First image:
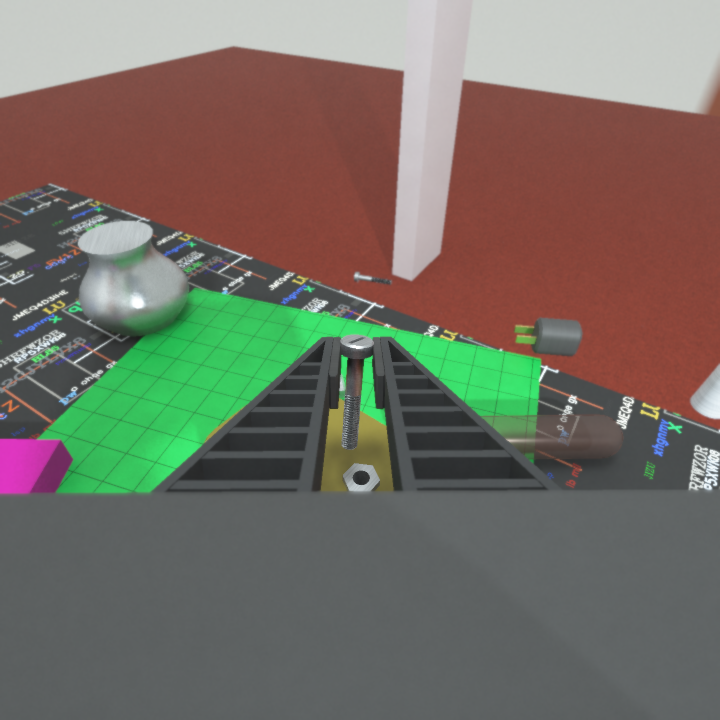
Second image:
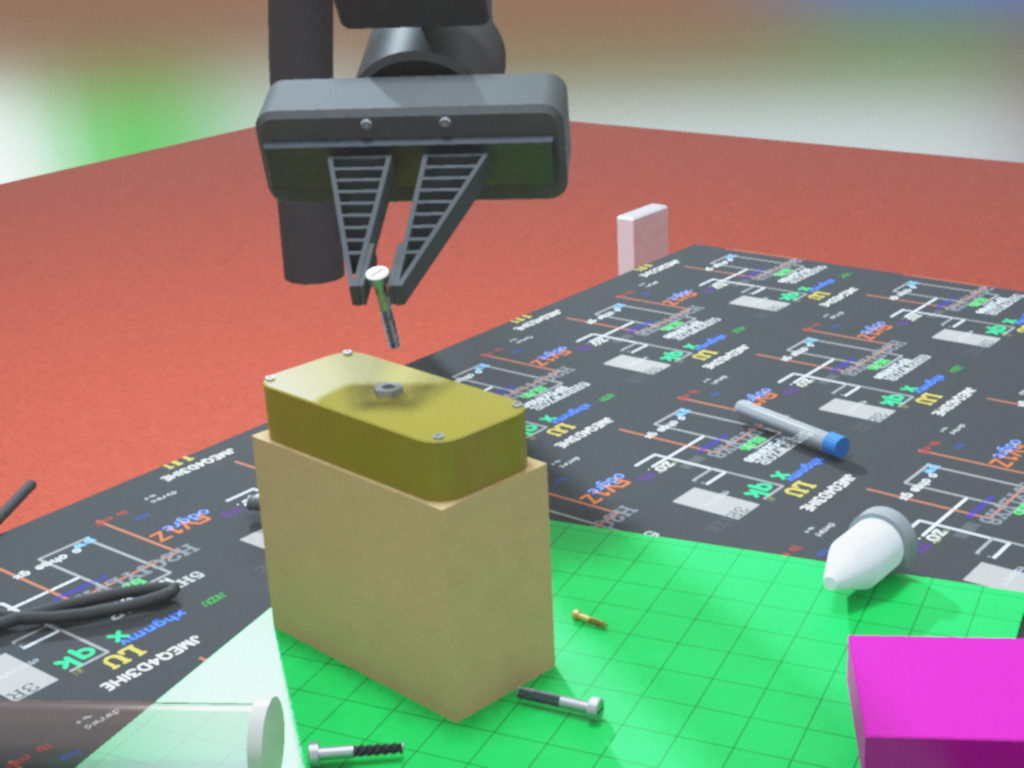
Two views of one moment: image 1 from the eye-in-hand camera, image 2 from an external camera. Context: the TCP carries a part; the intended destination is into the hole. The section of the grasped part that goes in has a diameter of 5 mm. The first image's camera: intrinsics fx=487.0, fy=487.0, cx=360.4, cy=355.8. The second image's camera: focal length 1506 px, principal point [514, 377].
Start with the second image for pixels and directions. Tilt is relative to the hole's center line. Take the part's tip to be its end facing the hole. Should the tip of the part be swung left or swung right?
It should be swung left.

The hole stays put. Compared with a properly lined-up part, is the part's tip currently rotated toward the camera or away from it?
The tip is rotated 17° away from the camera.

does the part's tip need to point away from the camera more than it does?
no

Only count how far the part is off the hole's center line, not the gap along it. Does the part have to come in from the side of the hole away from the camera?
No

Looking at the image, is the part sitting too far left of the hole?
No

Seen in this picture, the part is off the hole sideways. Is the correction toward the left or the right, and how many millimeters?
Toward the left, 4 mm

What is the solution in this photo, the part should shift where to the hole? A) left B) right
A
